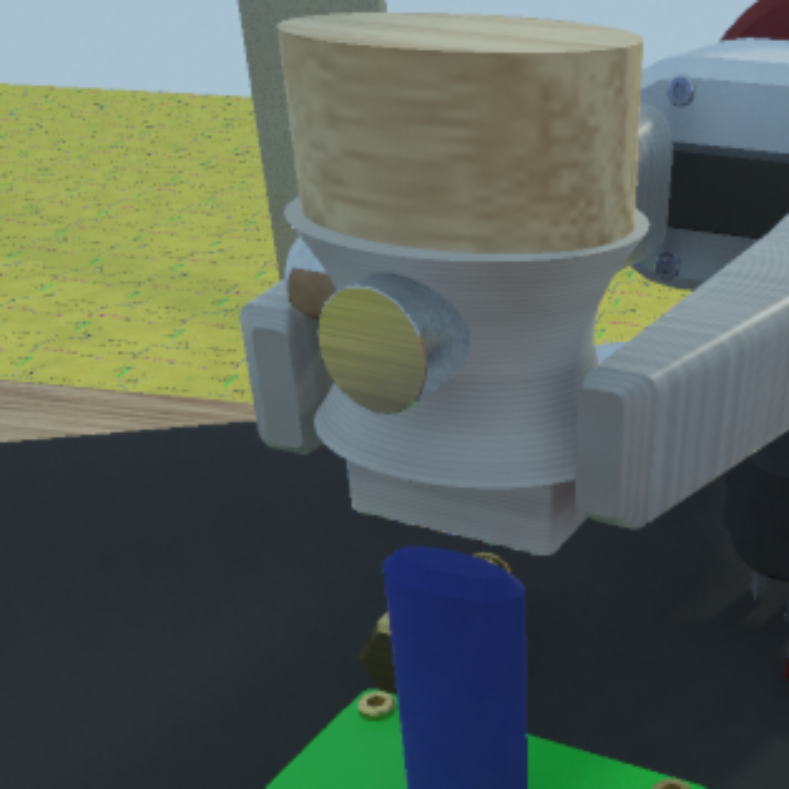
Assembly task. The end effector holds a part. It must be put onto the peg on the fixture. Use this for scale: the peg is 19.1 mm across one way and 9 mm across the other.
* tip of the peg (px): (452, 562)
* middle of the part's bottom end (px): (478, 506)
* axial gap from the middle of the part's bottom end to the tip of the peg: 9.4 mm
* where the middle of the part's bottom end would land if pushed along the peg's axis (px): (481, 578)
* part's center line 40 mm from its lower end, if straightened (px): (460, 92)
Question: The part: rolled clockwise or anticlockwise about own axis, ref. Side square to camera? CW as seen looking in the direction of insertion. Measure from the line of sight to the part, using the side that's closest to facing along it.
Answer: clockwise
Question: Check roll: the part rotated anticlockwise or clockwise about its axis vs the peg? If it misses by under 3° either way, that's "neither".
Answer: neither
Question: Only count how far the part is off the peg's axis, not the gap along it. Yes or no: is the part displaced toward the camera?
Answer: Yes
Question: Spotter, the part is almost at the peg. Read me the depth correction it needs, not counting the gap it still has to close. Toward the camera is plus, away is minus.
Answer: -4.1 mm
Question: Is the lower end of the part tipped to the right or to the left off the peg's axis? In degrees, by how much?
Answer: 0°
